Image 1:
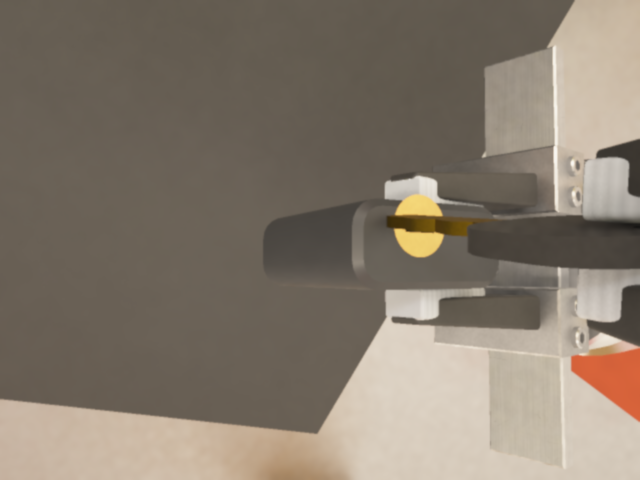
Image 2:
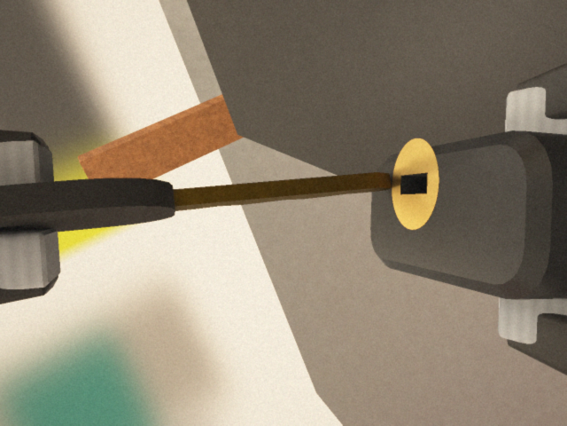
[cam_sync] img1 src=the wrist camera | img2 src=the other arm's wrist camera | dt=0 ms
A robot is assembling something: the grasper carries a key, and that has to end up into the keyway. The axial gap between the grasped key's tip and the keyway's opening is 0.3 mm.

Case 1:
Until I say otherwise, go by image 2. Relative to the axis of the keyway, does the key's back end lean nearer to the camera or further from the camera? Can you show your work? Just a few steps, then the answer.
If it were straight, the key would be seen about 63° from end-on
It's seen about 65° from end-on
Its back end leans 65 - 63 = 2° further from the camera, so its tip points nearer to the camera
Answer: further

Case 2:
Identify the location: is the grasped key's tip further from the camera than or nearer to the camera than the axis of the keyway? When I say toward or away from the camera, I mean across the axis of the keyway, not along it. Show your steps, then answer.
Image 2: tip at (387, 181), keyway at (413, 184)
Image 1: tip at (390, 221), keyway at (419, 225)
Let g be the gap along the axis, d the offset away from image 2's camera, and s the offset downward in image 2
s ≈ -0.1 mm
In image 2 it looks 3.9 mm out along the axis: 0.87 g + 0.49 d = 3.9
In image 1 it looks -5.5 mm out along the axis: 0.62 g - 0.77 d - 0.15 s = -5.5
Solving: g = 0.3 mm, d = 7.4 mm
Answer: further

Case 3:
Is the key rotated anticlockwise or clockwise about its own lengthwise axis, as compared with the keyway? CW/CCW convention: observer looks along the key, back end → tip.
anticlockwise
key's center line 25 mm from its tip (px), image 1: (476, 227)
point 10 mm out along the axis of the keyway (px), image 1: (453, 221)
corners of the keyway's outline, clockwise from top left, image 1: (405, 218), (433, 219), (433, 233), (405, 232)
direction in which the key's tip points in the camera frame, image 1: [-0.43, -0.07, 0.90]
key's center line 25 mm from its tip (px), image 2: (226, 196)
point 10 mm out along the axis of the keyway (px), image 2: (347, 180)
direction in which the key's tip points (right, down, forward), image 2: [0.97, -0.10, 0.22]
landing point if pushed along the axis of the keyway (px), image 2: (389, 181)
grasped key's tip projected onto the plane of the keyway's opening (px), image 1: (390, 221)

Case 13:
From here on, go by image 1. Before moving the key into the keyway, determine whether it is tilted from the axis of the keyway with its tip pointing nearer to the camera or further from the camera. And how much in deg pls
3 deg further

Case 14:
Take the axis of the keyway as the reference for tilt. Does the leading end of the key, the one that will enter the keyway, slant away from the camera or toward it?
away
